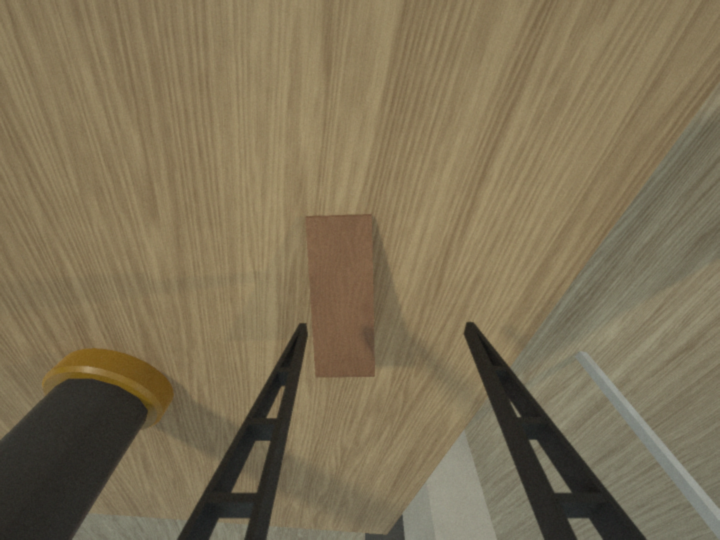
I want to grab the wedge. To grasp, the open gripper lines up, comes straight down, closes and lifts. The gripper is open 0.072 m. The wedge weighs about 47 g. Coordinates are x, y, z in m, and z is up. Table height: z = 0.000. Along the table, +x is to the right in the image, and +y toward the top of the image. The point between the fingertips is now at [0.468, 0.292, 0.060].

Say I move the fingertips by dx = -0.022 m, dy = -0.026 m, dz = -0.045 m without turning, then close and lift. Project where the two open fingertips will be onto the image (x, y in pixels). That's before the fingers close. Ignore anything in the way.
[288, 308] and [401, 307]

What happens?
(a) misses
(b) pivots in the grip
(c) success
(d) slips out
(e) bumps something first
c

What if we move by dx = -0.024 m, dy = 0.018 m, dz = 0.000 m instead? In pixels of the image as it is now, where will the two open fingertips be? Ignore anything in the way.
[246, 298] and [415, 297]

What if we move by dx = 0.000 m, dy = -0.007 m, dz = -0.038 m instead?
[318, 291] and [442, 290]

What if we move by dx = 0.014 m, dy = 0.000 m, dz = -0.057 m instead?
[344, 263] and [459, 262]

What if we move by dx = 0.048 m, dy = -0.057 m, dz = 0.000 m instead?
[401, 402] and [529, 401]

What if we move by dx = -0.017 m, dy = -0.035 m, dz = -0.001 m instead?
[281, 376] and [418, 375]

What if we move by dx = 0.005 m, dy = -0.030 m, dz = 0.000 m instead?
[321, 371] and [461, 370]

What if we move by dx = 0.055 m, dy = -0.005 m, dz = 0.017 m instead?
[433, 366] and [607, 365]

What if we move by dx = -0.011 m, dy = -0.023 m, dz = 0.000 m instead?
[289, 361] and [432, 360]
